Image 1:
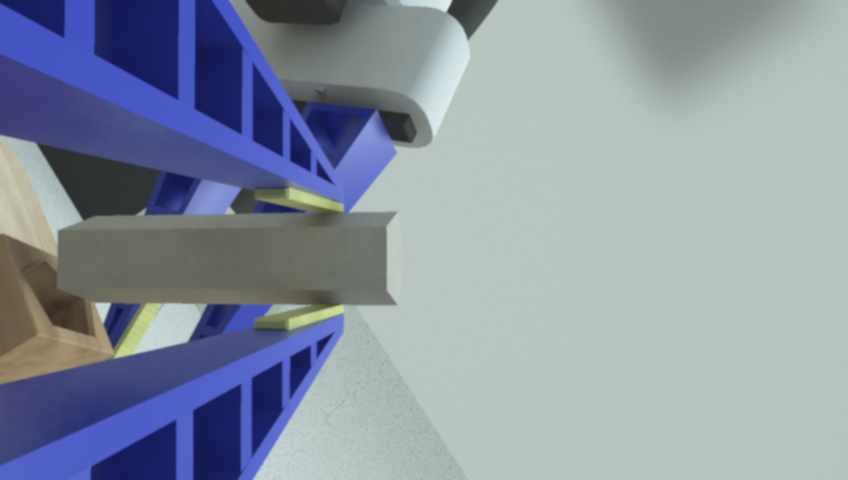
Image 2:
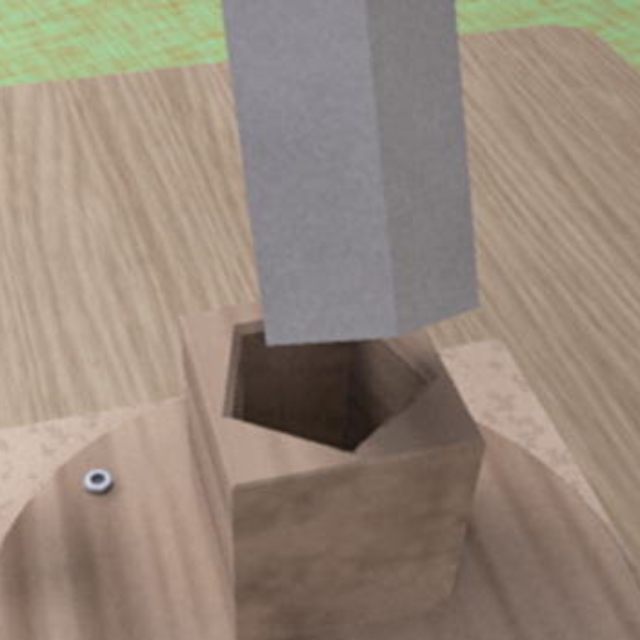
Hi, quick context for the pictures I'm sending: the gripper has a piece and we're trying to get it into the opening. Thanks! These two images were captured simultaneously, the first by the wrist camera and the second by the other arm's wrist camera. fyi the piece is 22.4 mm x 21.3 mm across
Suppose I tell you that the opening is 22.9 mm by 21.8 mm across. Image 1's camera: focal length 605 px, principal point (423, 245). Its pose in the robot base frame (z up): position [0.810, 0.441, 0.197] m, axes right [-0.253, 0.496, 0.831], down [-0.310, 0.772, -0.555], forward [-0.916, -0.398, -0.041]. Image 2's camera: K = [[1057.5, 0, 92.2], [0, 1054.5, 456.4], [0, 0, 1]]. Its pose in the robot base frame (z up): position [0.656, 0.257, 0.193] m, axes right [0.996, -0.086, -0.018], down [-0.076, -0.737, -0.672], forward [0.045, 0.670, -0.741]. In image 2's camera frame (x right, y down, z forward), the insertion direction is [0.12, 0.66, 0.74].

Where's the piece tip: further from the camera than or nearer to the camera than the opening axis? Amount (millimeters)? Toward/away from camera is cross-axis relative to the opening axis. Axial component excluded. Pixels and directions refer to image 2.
3 mm nearer
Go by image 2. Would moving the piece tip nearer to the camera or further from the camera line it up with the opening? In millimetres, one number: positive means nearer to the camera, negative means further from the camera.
-3
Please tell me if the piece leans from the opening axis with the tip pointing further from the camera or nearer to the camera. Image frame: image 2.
Nearer
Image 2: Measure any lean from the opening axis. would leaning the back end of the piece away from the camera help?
no
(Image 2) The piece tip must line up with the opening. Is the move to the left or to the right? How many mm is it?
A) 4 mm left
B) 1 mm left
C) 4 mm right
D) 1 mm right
A
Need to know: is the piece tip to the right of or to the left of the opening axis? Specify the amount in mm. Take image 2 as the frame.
4 mm right
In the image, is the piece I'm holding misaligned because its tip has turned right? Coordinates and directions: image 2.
Yes
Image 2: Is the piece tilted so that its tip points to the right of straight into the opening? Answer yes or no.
yes
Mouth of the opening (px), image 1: (62, 296)
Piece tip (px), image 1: (85, 259)
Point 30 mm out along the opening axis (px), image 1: (165, 234)
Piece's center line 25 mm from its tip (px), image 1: (177, 259)
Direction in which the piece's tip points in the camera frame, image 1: [-0.99, 0.01, 0.15]
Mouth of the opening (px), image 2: (321, 372)
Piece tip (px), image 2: (363, 321)
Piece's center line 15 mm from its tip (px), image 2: (347, 178)
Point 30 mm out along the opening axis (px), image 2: (334, 146)
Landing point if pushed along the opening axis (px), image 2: (356, 389)
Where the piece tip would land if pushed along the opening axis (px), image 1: (49, 281)
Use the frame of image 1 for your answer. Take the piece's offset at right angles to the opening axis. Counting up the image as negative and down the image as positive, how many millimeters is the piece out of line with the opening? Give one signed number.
-5 mm
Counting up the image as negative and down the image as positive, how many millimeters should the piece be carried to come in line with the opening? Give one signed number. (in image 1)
+5 mm
